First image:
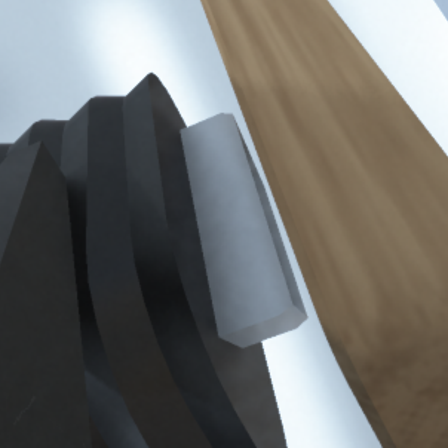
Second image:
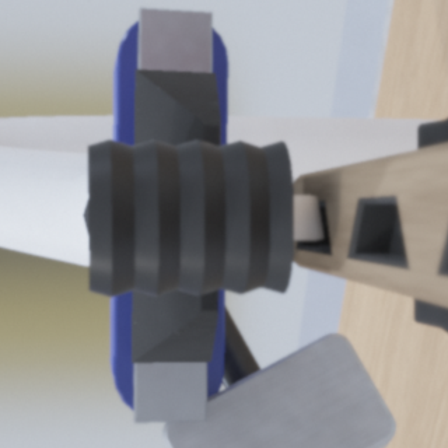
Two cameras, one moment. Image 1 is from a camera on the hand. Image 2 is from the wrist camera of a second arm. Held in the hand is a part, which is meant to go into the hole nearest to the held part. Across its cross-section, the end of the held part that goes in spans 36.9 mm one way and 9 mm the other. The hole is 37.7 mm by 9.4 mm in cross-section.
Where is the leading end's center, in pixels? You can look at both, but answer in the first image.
(270, 218)

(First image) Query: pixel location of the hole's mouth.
(288, 214)

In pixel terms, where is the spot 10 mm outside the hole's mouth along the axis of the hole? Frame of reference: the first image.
(207, 248)

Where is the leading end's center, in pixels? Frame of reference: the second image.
(305, 217)

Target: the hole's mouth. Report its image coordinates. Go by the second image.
(313, 226)

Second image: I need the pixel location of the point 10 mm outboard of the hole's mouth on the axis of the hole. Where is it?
(268, 226)

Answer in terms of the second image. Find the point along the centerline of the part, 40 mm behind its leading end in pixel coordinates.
(120, 218)

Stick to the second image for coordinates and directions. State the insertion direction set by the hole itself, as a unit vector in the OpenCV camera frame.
[0.98, 0.01, 0.18]

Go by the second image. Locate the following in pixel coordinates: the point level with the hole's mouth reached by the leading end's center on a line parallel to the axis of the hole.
(316, 217)

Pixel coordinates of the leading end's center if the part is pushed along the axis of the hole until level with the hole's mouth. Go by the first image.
(289, 211)

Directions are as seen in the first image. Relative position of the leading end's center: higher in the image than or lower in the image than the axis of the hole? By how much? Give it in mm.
Higher, 0.4 mm

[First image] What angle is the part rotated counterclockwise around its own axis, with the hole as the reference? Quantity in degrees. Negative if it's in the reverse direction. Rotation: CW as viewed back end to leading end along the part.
0

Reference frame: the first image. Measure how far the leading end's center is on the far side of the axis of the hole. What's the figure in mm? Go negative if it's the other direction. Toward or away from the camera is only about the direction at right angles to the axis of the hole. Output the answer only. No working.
3.7

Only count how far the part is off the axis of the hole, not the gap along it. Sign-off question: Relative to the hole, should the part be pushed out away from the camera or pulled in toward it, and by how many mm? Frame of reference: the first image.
In toward the camera, 3.7 mm
